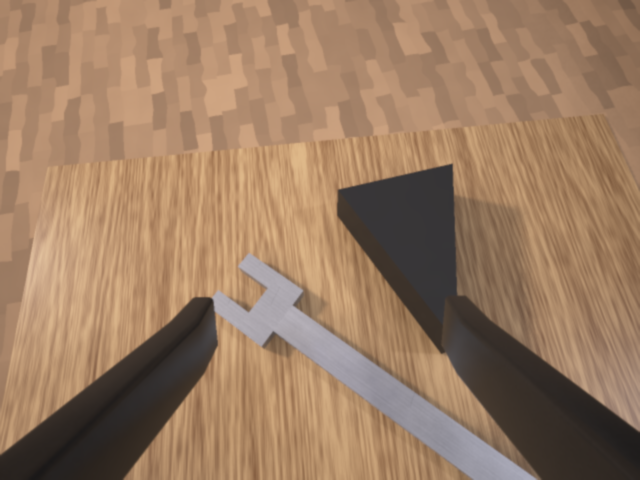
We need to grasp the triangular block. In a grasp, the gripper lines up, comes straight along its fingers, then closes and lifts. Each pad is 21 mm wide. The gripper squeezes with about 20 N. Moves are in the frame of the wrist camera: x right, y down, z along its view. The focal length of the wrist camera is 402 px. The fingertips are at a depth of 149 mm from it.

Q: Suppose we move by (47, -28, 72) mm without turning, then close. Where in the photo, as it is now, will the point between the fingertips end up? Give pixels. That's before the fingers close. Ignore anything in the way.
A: (412, 243)

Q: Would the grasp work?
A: Yes
